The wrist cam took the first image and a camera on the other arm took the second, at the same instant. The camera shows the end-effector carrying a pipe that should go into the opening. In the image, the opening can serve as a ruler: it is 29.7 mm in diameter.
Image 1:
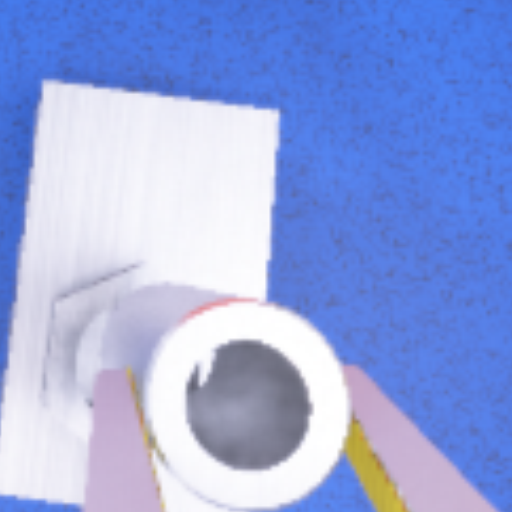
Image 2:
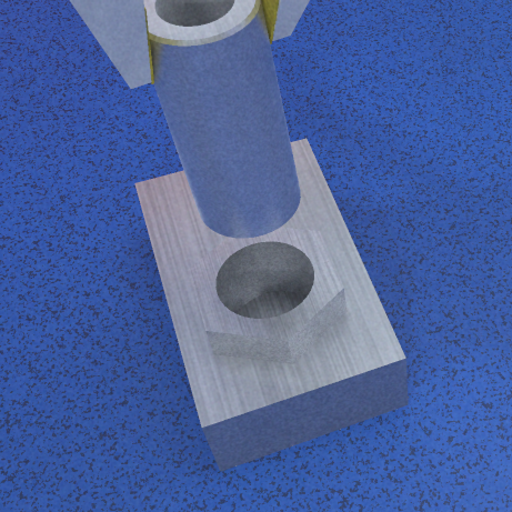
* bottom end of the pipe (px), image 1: [170, 352]
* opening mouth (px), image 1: [138, 366]
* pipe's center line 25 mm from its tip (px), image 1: [192, 367]
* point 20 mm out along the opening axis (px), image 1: [152, 377]
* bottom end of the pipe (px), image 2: [249, 199]
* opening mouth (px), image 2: [265, 278]
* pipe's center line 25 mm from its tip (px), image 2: [231, 135]
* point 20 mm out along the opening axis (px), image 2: [255, 236]
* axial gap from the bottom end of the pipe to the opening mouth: 28.9 mm
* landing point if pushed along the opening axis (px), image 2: [264, 262]
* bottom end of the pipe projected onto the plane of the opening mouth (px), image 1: [147, 339]
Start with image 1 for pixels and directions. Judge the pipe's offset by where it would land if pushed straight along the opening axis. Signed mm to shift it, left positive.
2.3 mm
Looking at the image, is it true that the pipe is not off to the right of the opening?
No
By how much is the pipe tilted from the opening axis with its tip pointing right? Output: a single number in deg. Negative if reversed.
1
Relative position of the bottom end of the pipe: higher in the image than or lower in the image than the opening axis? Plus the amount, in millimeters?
6.0 mm higher
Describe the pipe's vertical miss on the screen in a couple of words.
Too far up
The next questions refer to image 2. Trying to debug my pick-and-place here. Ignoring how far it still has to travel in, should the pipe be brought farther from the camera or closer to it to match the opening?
Closer
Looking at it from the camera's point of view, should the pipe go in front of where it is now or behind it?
front
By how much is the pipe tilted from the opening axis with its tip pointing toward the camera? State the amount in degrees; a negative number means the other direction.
0
